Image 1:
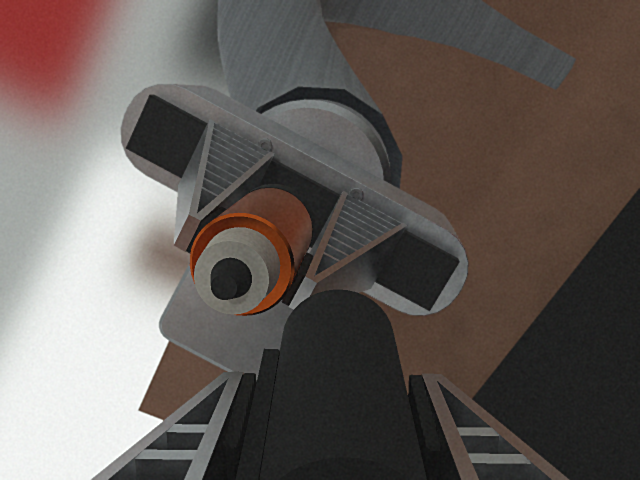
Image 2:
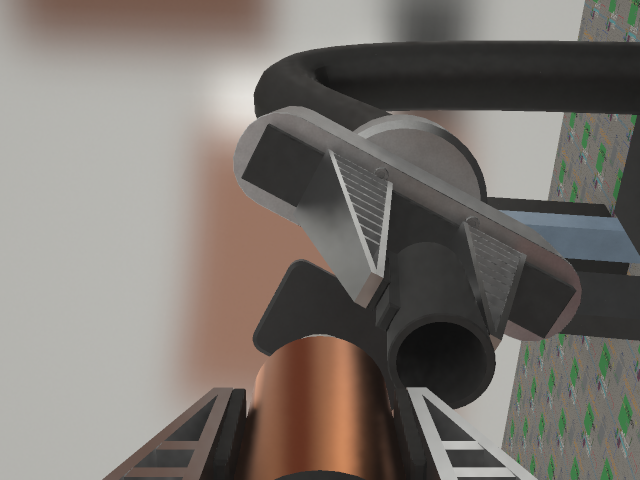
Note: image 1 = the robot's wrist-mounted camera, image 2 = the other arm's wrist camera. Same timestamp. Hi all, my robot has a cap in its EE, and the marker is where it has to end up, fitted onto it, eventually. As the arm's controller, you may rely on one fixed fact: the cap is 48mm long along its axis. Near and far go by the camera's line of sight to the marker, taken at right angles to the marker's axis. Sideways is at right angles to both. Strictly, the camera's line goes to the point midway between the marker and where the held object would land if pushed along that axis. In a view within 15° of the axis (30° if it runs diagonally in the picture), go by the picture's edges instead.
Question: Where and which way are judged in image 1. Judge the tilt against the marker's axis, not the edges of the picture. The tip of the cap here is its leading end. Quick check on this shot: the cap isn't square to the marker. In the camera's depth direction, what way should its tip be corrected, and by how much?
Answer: Away from the camera, 2°
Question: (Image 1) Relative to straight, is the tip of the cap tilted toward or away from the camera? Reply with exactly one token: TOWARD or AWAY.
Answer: TOWARD
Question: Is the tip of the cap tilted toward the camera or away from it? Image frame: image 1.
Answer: toward
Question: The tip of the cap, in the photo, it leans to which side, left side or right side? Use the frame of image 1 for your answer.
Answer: left
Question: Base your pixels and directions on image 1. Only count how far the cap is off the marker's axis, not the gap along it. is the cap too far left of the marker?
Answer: no
